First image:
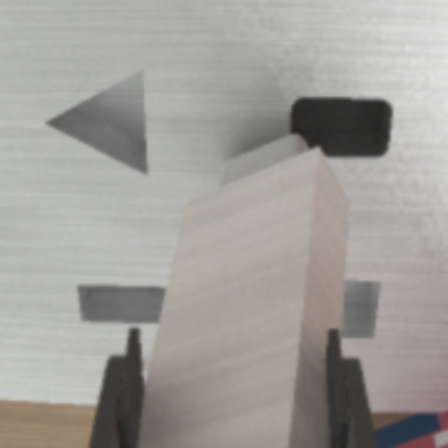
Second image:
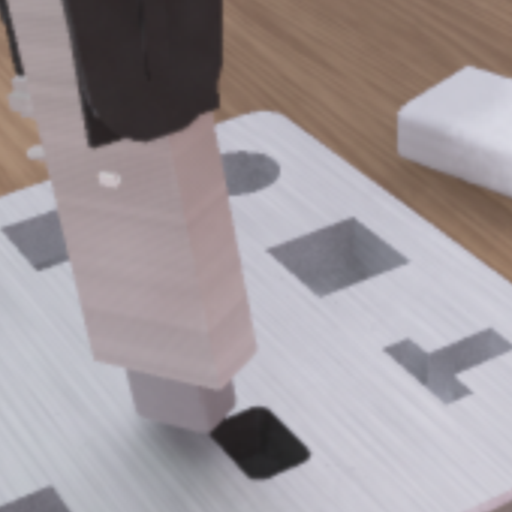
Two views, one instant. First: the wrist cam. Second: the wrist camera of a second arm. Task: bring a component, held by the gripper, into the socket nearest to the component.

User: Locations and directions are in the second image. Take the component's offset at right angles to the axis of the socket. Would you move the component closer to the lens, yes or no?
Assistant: Yes
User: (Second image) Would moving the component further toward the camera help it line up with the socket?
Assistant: Yes
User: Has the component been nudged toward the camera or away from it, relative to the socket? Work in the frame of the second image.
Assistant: Away from it
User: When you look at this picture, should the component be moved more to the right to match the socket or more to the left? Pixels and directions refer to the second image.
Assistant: right
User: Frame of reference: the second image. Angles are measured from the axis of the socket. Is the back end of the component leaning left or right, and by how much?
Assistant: Left, 3°
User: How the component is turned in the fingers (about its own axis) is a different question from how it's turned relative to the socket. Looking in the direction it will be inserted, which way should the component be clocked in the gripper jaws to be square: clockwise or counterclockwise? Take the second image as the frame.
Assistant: Clockwise
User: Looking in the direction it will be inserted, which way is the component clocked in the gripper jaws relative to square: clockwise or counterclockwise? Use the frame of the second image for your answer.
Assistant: Counterclockwise
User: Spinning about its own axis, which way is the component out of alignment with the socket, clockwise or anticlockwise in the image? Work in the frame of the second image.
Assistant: It's out anticlockwise.
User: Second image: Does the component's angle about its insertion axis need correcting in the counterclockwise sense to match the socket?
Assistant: No.
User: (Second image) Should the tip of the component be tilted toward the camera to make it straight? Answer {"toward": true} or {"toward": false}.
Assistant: {"toward": false}
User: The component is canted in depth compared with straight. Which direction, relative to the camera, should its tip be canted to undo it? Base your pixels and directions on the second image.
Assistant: Away from the camera
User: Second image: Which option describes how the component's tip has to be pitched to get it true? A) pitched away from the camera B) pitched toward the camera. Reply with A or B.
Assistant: A
